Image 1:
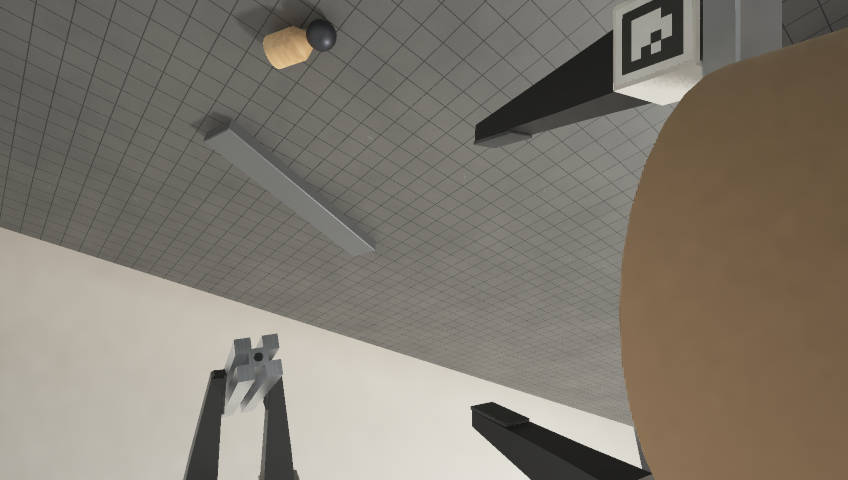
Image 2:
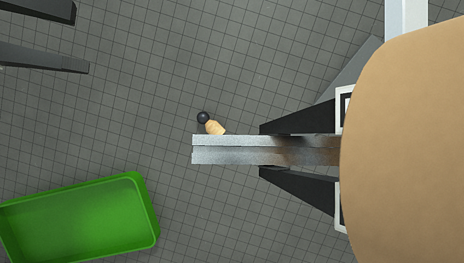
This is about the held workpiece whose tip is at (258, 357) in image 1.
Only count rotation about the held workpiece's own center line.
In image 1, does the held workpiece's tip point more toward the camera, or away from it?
toward

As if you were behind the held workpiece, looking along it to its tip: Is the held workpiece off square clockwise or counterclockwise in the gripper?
clockwise
